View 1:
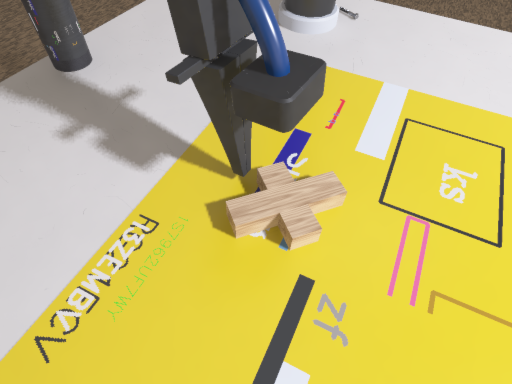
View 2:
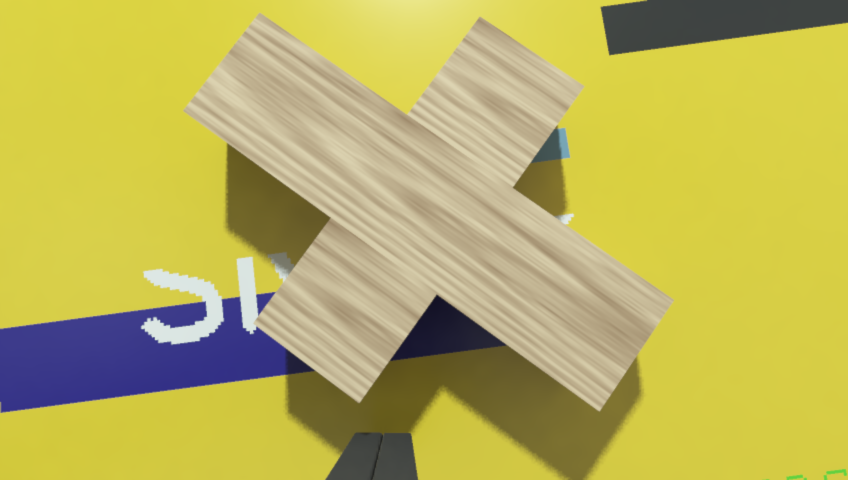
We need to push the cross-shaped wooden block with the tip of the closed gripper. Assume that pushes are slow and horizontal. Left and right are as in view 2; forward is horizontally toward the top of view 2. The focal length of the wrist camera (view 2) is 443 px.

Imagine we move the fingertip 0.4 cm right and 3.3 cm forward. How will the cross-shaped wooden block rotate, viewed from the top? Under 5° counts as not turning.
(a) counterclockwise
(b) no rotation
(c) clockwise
c
